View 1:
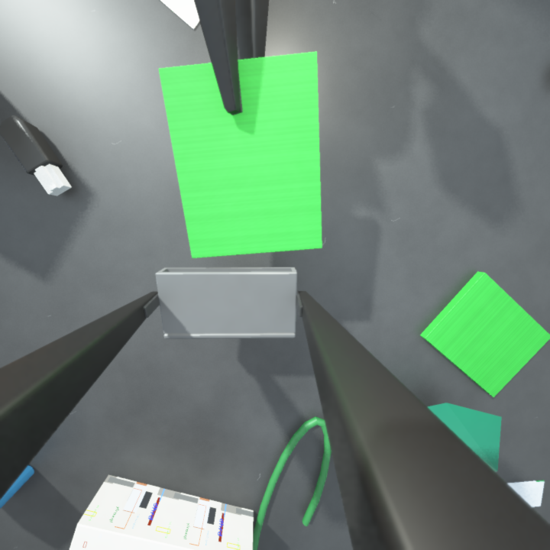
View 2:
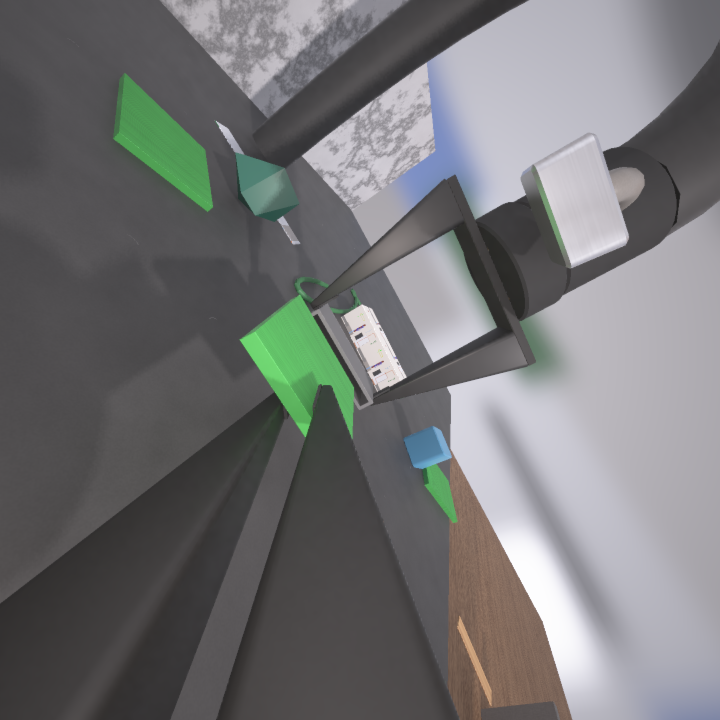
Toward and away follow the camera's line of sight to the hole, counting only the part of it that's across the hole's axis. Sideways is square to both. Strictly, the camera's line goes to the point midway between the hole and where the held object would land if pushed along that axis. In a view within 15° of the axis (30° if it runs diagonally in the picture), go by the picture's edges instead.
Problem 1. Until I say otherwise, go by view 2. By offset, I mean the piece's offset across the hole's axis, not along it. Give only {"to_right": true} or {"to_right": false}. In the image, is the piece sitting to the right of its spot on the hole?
{"to_right": false}
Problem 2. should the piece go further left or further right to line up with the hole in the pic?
further right
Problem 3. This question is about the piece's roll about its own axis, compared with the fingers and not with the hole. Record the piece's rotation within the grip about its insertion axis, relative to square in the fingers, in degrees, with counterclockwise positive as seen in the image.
+27°
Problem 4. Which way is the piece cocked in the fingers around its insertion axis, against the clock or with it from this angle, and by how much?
Against the clock, 27°
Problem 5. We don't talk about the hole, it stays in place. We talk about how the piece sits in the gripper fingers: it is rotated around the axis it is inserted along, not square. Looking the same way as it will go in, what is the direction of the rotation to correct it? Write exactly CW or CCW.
CW
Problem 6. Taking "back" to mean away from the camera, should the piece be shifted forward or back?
back
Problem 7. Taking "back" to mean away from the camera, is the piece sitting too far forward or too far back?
too far forward
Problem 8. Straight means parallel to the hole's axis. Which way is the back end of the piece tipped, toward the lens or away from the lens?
Away from the lens
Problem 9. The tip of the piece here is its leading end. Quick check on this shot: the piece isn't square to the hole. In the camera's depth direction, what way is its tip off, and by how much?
Toward the camera, 3°
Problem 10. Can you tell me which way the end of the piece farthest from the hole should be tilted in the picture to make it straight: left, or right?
Left
